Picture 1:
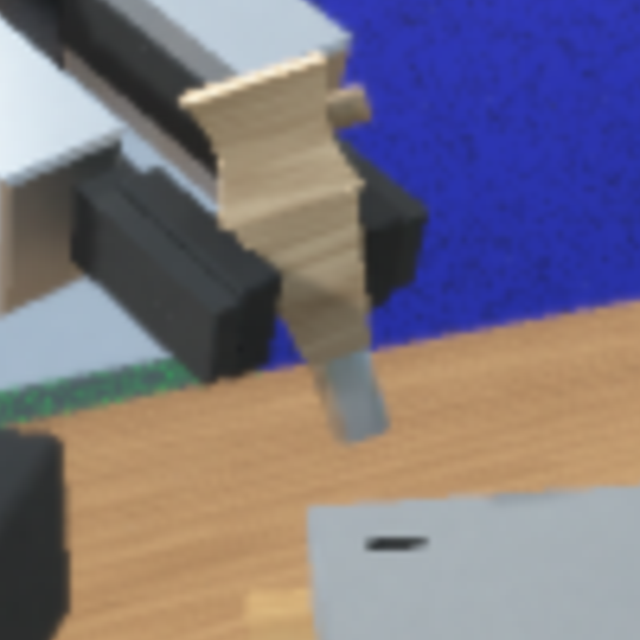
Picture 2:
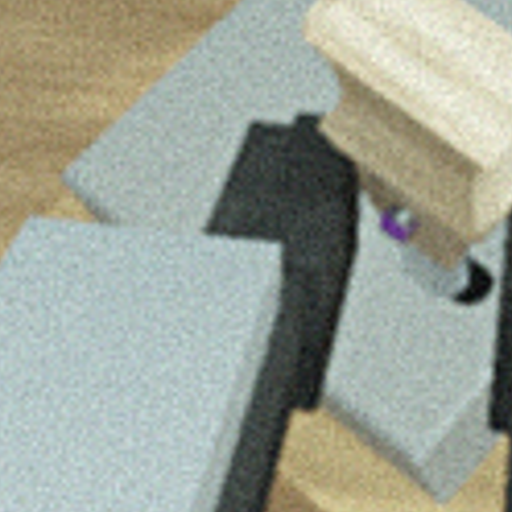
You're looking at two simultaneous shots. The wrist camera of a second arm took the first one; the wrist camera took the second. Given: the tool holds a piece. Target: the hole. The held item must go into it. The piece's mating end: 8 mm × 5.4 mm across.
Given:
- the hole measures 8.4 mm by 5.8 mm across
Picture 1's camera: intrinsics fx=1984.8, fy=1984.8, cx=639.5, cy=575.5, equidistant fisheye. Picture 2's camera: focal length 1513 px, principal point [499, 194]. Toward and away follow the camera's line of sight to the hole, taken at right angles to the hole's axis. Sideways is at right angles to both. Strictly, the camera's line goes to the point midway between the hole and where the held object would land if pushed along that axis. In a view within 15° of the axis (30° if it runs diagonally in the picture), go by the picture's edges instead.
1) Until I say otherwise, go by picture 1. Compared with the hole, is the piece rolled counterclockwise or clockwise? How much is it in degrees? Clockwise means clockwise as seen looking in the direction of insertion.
3° counterclockwise

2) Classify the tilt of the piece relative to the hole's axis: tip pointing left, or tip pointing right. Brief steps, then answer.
Tip at [363, 434]
30 mm back along its center line: [295, 217]
If it were straight, that would be at [353, 204]
The difference has a component of 58.8 px left
At about 7.94 px/mm, that's 58.8 / 7.94 = 7.4 mm
Its top leans asin(7.4 / 30) = 14° that way, so its tip points right
Answer: right

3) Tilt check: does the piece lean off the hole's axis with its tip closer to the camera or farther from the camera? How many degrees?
4° farther

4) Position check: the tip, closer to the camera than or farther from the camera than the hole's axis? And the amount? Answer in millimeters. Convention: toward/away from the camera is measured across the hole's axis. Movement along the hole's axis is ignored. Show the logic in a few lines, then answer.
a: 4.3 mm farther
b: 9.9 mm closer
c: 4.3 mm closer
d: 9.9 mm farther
Picture 1: tip at [363, 434], hole at [395, 543]
Picture 2: tip at [432, 267], hole at [462, 278]
Let g be the gap along the axis, d the offset away from picture 1's camera, and s the offset to the right in picture 1
s ≈ -3.6 mm
In picture 1 it looks 14.3 mm out along the axis: 0.95 g + 0.3 d = 14.3
In picture 2 it looks -2.5 mm across the axis (right is positive): -0.92 d - 0.4 s = -2.5
Solving: g = 13.7 mm, d = 4.3 mm
Answer: a

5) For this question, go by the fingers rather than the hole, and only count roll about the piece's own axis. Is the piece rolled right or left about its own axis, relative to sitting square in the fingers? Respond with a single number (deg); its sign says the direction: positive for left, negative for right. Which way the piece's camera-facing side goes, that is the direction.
32

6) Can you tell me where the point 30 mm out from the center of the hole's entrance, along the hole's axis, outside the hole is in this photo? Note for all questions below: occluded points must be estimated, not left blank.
[386, 315]

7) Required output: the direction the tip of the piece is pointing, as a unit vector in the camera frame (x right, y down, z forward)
[0.24, 0.89, 0.40]

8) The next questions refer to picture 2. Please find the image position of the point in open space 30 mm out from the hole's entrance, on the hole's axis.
[404, 143]

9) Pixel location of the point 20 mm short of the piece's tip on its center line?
[433, 196]

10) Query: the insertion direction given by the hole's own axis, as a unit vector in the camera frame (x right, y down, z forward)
[0.17, 0.50, 0.85]

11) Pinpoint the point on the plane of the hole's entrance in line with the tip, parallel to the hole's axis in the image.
[457, 321]

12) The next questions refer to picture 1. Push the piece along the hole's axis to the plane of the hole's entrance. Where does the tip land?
[368, 535]
